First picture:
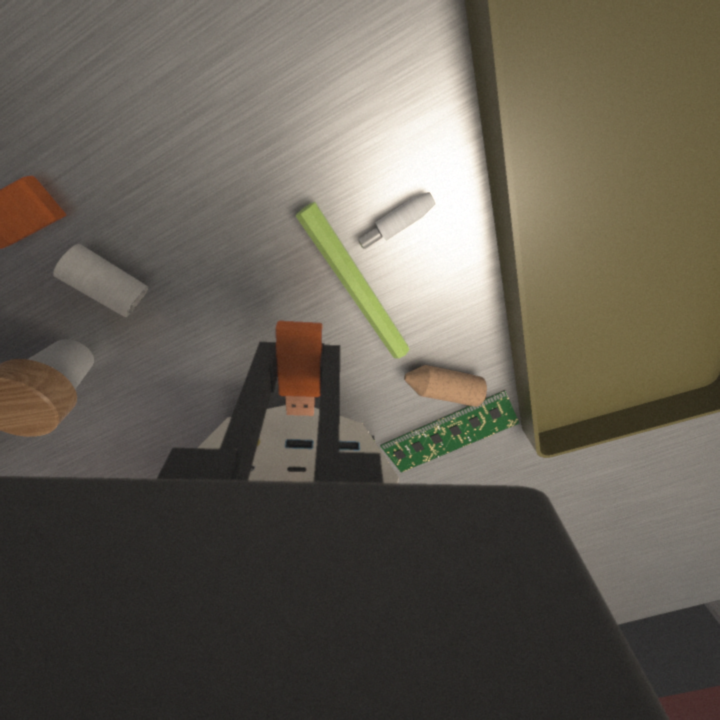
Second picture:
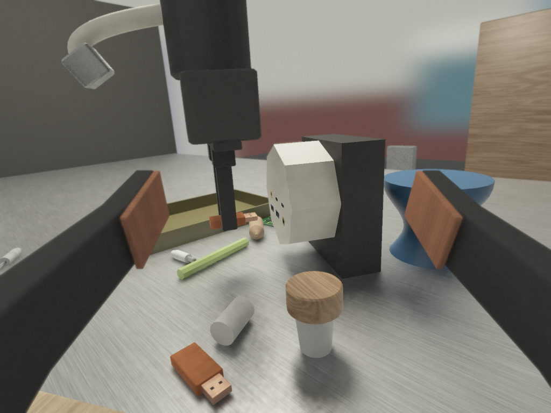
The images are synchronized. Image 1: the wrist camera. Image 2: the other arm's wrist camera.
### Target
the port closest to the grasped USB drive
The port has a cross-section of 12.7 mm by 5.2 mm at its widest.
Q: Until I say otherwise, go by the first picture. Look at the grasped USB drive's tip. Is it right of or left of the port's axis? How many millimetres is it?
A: 0.0 mm
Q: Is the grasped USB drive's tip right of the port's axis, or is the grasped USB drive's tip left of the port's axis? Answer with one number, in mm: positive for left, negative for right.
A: 0.0
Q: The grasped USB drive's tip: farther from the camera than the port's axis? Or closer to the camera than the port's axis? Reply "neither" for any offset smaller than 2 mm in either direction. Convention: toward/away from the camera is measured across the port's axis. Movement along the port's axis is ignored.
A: neither
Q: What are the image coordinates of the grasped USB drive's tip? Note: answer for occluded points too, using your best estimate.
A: [300, 412]
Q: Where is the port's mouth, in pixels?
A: [299, 444]
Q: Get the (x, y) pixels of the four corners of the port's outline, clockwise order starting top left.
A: [286, 439], [312, 440], [312, 448], [285, 447]
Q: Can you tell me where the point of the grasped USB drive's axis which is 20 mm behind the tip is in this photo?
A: [299, 376]
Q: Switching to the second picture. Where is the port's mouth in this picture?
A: [277, 214]
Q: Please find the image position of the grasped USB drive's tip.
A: [256, 216]
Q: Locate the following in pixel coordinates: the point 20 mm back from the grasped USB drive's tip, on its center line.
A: [235, 219]
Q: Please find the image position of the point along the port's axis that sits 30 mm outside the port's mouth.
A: [247, 218]
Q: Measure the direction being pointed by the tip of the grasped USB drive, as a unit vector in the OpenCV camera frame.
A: [0.96, -0.13, 0.24]
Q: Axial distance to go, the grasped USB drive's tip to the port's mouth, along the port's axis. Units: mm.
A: 20.9 mm
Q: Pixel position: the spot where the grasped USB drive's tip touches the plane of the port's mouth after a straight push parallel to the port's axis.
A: [277, 213]
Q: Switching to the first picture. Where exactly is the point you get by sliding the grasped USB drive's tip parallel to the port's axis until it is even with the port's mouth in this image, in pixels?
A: [299, 445]
